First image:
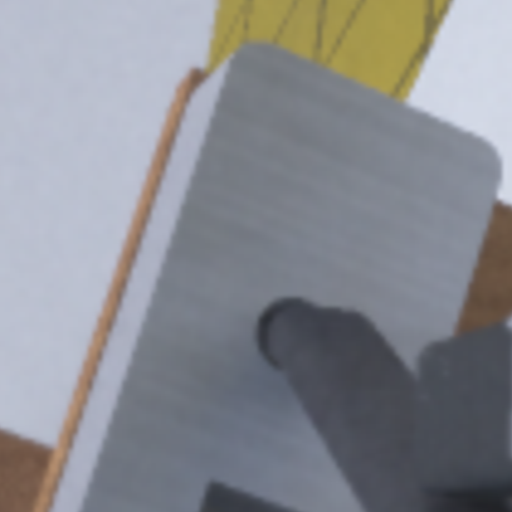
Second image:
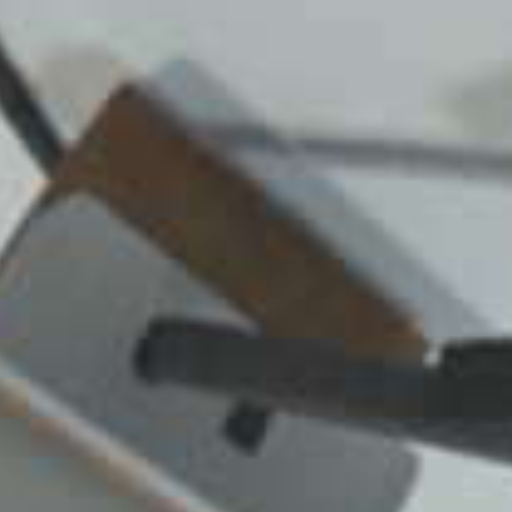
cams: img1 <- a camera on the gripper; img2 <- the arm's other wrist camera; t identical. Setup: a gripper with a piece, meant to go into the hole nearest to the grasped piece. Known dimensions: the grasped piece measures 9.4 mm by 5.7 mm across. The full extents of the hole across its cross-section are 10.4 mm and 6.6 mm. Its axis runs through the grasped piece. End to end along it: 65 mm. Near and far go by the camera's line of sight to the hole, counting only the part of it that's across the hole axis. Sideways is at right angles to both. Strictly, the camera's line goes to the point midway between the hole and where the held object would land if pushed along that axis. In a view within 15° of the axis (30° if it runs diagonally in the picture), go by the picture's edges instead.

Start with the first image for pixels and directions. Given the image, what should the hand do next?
Swing the piece's back end 16 deg toward the top of the picture and 16 deg to the far side, pivoting on its tip. Roll it 17 deg clockwise, as seen from its back end. Then push it straight in.
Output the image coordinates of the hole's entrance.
(314, 343)
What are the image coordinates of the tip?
(322, 338)
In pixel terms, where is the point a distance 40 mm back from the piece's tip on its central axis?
(417, 476)
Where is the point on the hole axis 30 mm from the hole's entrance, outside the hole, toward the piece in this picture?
(431, 285)
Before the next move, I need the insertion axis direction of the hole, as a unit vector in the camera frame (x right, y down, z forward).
[-0.39, 0.02, 0.92]
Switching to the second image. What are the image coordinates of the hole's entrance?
(159, 349)
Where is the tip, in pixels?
(165, 348)
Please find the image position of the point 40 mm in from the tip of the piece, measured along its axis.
(401, 398)
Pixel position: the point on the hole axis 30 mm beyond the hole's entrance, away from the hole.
(263, 332)
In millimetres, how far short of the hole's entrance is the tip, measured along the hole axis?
2 mm
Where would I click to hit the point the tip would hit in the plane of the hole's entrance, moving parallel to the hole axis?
(158, 349)
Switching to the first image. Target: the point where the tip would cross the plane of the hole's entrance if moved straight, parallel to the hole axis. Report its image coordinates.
(314, 342)
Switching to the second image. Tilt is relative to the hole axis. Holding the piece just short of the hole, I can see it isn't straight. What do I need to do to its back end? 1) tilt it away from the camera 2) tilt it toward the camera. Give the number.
2
